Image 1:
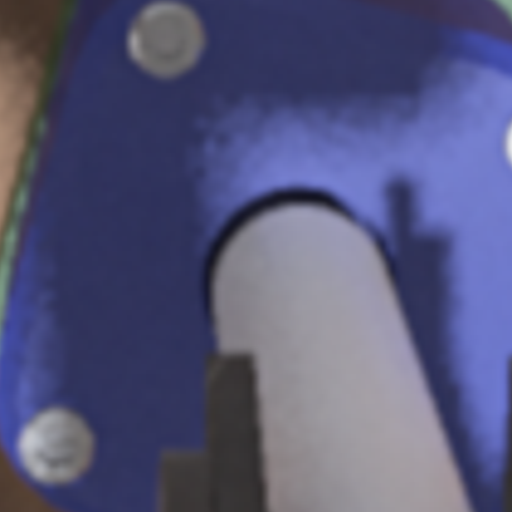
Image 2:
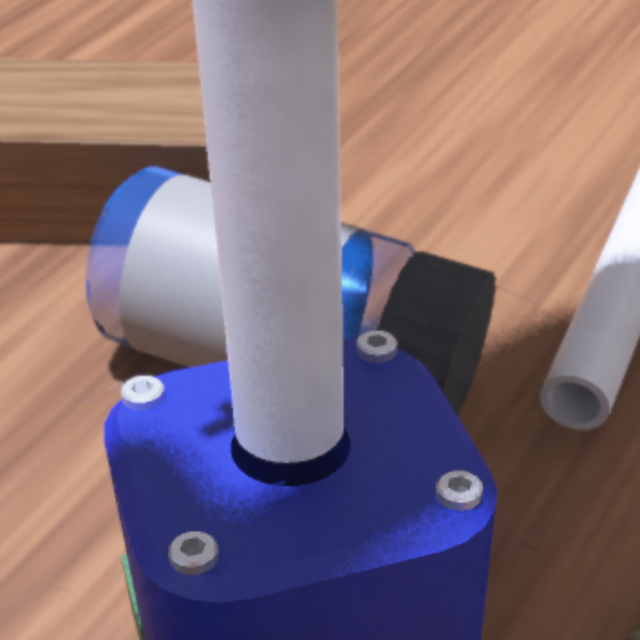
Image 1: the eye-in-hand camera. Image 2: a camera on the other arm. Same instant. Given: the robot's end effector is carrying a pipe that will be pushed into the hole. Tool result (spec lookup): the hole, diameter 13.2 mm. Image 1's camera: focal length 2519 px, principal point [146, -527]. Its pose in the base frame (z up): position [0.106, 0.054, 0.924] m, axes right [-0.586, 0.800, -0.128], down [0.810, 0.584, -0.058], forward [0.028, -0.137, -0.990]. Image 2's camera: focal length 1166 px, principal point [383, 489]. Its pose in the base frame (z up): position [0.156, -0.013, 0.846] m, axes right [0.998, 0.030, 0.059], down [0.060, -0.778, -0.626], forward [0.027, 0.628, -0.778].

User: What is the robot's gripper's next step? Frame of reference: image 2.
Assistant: It's lined up and straight, so push it straight in.
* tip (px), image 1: [301, 295]
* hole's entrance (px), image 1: [298, 282]
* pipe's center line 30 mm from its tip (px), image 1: [339, 461]
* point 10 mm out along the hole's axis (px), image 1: [309, 329]
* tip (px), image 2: [289, 426]
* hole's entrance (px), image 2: [290, 445]
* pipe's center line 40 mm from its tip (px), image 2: [269, 63]
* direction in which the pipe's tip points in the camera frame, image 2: [-0.01, 0.73, 0.69]
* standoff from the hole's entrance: 2.8 mm
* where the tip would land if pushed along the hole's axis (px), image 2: [290, 445]
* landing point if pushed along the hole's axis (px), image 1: [298, 282]
